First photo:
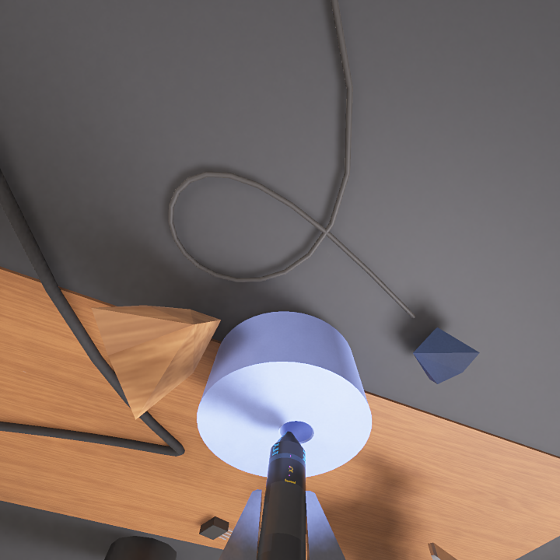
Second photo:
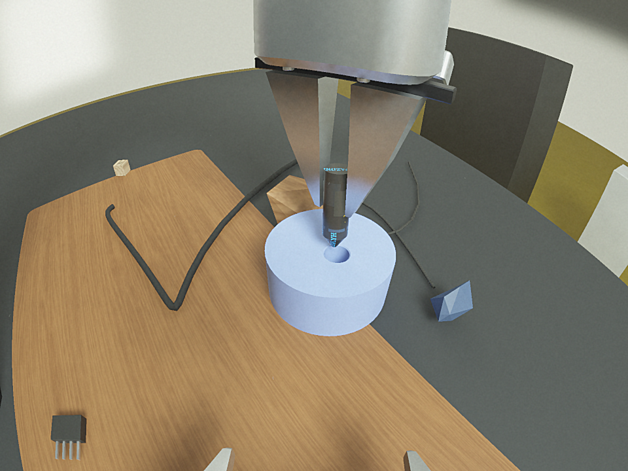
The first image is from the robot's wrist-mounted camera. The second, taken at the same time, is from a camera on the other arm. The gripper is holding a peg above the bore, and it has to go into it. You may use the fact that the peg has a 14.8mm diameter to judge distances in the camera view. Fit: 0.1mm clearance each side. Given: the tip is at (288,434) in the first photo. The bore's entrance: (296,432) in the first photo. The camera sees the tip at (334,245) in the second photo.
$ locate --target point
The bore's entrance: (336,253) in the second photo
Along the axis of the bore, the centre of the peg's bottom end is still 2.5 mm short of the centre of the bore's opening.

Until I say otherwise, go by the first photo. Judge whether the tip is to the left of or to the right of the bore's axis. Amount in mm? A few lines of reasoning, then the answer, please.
Tip at (288,434), bore at (296,432)
Gap along the axis ≈ 2.5 mm
Pushed straight in, it lands at (288,429)
Its miss has a component of 7.3 px to the left
Scale that way ≈ 2.2 px/mm
Offset = 7.3 / 2.2 = 3.3 mm
=> 3.3 mm left
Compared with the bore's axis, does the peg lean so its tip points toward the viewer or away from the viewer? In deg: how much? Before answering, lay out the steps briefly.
Tip at (288,434)
30 mm back along its center line: (284,512)
If it were straight, that would be at (289,516)
The difference has a component of 3.2 px toward the viewer
At about 1.52 px/mm, that's 3.2 / 1.52 = 2.1 mm
Its back end leans asin(2.1 / 30) = 4° that way, so its tip points away from the viewer
=> 4 deg away
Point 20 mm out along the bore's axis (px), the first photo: (297,481)
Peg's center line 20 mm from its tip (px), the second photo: (335,216)
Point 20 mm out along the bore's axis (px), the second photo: (339,226)
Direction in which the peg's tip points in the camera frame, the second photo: [-0.02, 0.82, 0.57]
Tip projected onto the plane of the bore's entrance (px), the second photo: (333,248)
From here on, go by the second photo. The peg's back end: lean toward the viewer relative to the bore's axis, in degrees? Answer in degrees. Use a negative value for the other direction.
-5
